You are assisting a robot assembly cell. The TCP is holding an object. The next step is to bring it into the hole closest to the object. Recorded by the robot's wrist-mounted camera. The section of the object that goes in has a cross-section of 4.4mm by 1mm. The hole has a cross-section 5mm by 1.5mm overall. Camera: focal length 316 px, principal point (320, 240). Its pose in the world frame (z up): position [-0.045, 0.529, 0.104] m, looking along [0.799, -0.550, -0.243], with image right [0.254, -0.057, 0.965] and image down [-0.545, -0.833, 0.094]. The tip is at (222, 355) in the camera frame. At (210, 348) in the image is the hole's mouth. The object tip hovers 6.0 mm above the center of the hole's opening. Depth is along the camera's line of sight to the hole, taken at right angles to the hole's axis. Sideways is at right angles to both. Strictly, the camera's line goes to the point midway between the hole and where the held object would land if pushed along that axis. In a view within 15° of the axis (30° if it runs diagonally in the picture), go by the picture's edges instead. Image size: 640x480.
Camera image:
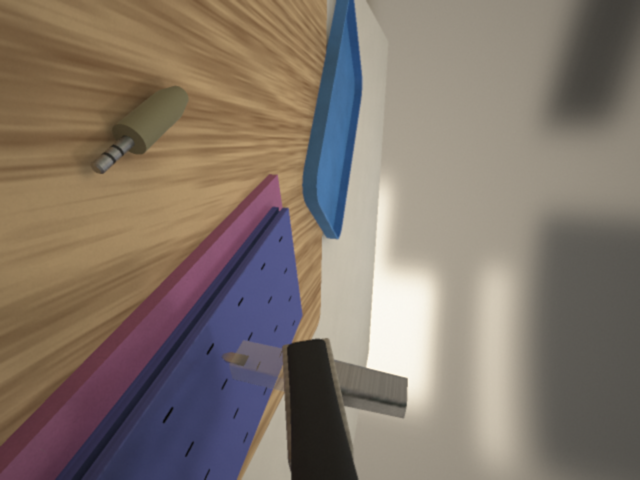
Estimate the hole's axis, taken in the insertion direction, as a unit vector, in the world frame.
[0.00, 0.00, -1.00]
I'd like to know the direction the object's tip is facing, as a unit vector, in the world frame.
[0.00, 0.04, -1.00]
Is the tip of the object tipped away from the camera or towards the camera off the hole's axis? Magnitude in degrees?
Towards, 2°
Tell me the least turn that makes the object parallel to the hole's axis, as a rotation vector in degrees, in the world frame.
[-2, 0, 0]
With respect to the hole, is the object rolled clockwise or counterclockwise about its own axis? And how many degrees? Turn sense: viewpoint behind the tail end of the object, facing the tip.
Hard to tell from this view: probably between 22° clockwise and 15° counterclockwise. I'd look again from closer, or from another side.
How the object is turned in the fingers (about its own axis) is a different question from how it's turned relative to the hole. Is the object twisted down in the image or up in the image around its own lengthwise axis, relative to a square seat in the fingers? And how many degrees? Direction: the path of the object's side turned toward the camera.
Can't tell exactly from this view: probably between 7° up and 29° down. I'd look again from closer, or from another side.
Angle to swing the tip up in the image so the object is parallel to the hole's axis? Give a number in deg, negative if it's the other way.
-1
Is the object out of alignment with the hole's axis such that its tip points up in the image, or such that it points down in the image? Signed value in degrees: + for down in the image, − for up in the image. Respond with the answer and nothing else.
-1
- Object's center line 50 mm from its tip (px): (356, 386)
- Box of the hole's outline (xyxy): [206, 343, 213, 354]
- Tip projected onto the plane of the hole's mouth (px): (208, 352)
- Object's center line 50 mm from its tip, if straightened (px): (357, 383)
